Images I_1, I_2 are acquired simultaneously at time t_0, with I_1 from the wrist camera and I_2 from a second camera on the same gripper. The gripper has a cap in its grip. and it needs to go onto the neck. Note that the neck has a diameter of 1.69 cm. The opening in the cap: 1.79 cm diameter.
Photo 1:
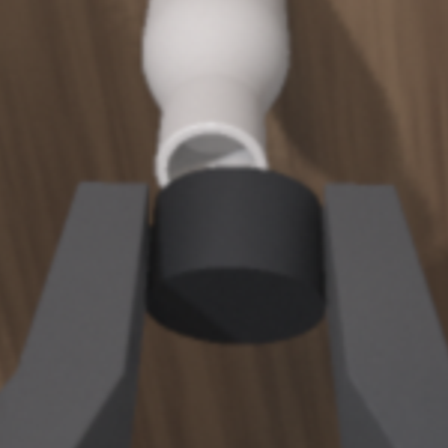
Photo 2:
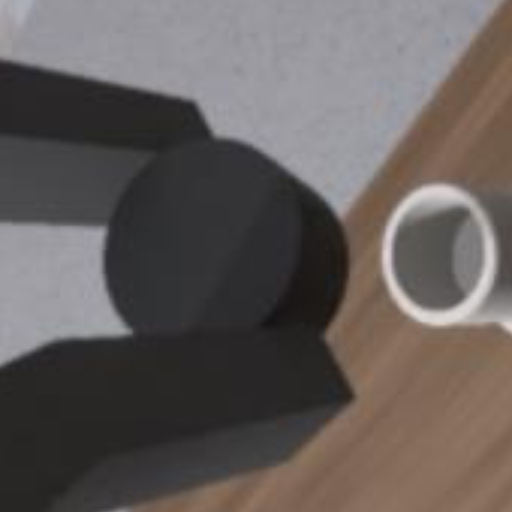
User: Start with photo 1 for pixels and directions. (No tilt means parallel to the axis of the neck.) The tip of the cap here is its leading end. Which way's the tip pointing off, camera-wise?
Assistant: Toward the camera.

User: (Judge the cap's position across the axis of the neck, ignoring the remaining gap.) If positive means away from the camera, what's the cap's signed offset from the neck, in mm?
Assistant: -9.5 mm

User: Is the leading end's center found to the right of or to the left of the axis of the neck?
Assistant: Right

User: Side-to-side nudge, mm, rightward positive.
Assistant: -3.8 mm

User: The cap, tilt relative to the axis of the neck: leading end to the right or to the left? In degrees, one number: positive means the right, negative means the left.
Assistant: 1
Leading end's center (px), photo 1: (237, 208)
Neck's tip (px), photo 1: (211, 170)
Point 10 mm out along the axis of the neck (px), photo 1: (209, 215)
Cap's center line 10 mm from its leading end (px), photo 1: (235, 283)
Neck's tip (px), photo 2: (436, 253)
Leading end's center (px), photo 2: (257, 272)
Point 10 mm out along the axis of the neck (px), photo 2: (383, 250)
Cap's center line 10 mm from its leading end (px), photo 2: (213, 251)
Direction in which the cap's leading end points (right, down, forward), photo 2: [0.37, 0.22, 0.90]
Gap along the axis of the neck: 1.99 cm
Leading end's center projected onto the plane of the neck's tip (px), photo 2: (371, 275)
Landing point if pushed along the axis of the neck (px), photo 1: (237, 119)
